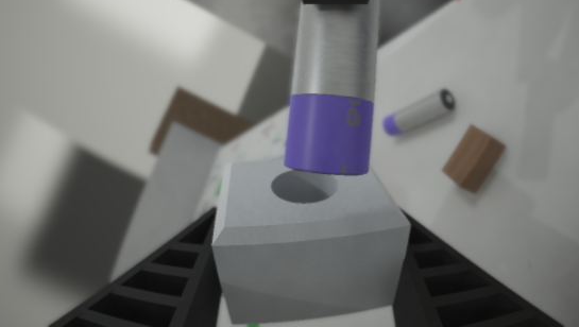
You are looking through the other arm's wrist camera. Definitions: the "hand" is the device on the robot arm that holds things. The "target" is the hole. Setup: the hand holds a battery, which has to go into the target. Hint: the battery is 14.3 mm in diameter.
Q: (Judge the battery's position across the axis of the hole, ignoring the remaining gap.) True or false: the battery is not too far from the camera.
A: True
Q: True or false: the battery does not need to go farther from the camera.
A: False
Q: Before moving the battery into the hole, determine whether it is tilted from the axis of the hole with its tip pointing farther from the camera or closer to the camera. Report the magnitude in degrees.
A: 24° closer
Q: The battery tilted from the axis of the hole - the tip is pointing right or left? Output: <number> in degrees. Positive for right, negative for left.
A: -6
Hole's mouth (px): [304, 184]
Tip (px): [325, 170]
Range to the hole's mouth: 7.6 cm
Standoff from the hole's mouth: 11.9 mm
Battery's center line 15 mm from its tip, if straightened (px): [326, 84]
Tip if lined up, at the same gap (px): [303, 135]
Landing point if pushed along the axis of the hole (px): [325, 225]
